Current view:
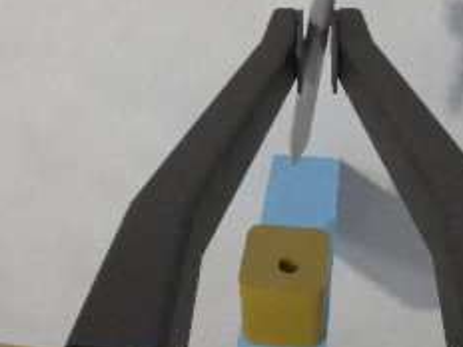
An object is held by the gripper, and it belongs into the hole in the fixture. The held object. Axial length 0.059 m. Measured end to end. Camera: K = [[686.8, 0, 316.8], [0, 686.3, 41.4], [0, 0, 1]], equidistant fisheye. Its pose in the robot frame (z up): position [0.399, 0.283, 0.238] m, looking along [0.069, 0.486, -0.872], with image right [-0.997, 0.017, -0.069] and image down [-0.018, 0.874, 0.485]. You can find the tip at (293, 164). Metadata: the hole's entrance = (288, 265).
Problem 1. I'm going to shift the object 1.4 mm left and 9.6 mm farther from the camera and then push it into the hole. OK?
No. That move goes the wrong way. Tilt the object's rear end 7° left, pivoting on its tip. Move the object 1.4 mm left and 9.6 mm closer to the camera. Then guide it straight in.

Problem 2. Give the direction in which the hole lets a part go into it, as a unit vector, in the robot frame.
[0.05, 1.00, 0.00]

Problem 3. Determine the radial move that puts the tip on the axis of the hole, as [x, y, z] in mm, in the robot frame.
[0.5, 0.0, 9.7]

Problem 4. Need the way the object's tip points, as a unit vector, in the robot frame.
[0.17, 0.98, 0.00]

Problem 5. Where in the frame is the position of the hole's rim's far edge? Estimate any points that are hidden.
(288, 257)

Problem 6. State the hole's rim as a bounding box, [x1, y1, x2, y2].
[277, 257, 299, 273]

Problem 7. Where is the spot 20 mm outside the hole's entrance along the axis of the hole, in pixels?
(288, 220)

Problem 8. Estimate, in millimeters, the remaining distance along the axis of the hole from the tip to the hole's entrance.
33.3 mm

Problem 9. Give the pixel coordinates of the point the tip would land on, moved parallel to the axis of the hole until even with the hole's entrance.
(293, 243)

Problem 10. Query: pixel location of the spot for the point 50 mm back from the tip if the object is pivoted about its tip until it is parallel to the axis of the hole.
(295, 11)

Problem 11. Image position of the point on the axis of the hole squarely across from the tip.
(288, 186)
